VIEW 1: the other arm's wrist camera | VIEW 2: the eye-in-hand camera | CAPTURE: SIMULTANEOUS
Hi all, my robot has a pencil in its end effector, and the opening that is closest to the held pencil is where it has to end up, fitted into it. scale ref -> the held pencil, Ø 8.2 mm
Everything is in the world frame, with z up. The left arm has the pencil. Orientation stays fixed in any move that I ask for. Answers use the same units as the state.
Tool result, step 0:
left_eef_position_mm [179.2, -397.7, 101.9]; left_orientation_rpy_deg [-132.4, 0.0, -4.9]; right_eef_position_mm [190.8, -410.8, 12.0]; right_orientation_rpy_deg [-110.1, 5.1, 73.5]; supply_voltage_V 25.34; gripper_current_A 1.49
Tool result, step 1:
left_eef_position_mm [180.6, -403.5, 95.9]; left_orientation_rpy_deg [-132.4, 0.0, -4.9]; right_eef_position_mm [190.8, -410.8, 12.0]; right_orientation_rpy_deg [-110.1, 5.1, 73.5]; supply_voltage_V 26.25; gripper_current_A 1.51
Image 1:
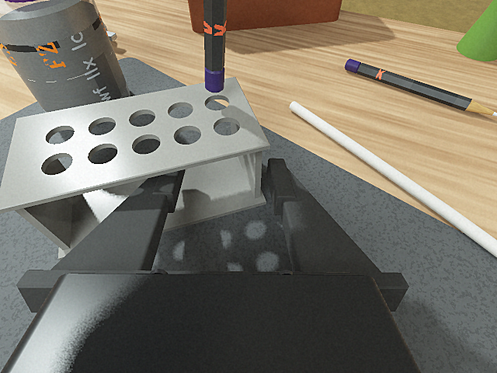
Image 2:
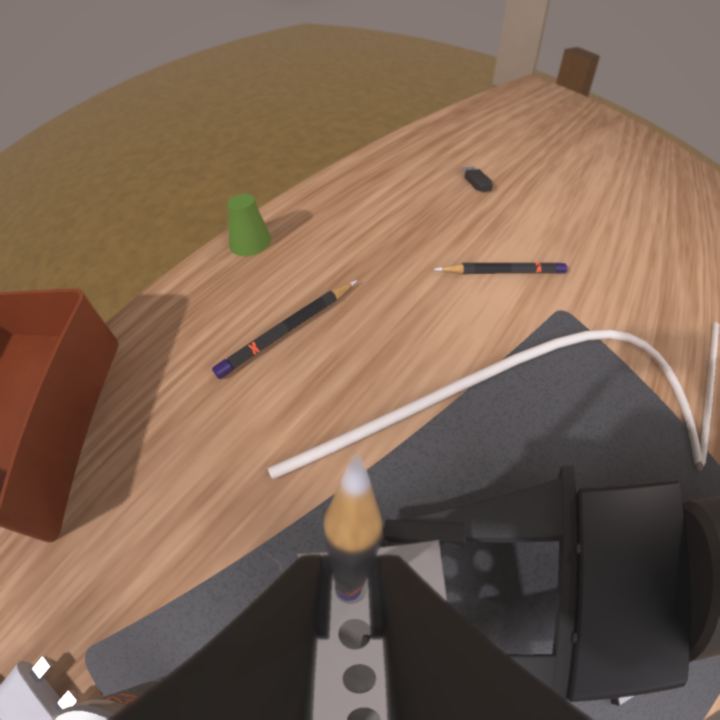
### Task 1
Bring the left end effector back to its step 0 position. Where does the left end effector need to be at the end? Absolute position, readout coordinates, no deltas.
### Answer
[179.2, -397.7, 101.9]

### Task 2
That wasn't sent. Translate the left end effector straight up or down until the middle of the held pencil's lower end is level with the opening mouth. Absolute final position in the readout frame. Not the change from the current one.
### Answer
[180.6, -403.5, 89.1]
